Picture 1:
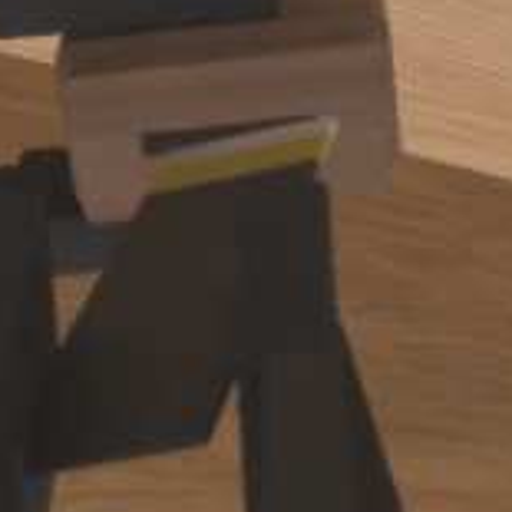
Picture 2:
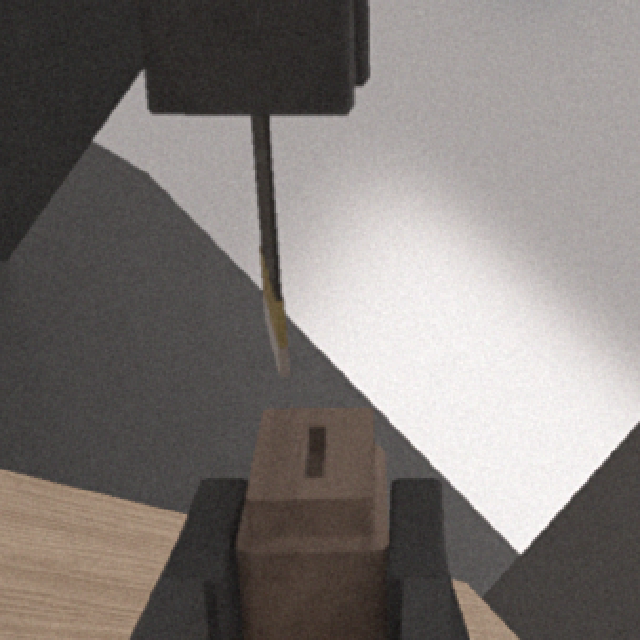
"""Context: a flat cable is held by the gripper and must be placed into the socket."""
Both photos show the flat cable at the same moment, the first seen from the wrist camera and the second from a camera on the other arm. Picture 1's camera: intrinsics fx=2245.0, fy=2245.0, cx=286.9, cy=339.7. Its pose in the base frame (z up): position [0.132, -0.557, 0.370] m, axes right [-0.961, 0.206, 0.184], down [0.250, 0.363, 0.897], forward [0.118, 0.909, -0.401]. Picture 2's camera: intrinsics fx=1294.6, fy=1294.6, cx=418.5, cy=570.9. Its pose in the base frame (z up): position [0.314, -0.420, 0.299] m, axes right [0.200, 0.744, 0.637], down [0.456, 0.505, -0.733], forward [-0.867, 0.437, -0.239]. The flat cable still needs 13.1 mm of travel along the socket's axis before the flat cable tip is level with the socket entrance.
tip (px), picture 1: [252, 138]
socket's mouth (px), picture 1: [229, 135]
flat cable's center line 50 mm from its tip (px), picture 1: [127, 395]
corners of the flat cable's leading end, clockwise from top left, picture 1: [167, 151], [335, 114], [338, 125], [171, 162]
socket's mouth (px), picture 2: [314, 449]
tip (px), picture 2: [276, 345]
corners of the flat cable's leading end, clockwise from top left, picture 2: [264, 316], [273, 315], [289, 376], [280, 377]
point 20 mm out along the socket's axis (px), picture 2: [308, 298]
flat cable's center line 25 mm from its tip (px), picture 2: [262, 150]
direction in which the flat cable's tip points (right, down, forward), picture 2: [0.00, 0.79, 0.61]
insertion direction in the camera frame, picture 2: [0.00, 0.89, 0.47]
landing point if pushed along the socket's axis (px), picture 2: [281, 441]
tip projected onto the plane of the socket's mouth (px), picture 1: [253, 89]
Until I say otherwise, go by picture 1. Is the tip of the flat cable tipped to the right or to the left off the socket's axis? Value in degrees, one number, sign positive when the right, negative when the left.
+10.0
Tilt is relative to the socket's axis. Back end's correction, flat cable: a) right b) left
a
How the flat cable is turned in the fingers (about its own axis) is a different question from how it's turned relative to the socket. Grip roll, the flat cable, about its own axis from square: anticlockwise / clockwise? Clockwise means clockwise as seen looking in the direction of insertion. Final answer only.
anticlockwise
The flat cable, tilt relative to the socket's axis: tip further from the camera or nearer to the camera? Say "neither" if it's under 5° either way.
neither
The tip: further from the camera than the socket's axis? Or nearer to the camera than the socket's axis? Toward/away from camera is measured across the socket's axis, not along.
nearer
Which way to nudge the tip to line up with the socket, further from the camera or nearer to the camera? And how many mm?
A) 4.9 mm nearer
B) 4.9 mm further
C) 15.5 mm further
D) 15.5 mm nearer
B
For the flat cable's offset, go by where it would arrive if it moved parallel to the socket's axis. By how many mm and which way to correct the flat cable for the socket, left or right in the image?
2.2 mm left
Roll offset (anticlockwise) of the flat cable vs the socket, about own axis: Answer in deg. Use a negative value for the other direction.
+10.1
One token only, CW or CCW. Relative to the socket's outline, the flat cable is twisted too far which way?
CCW
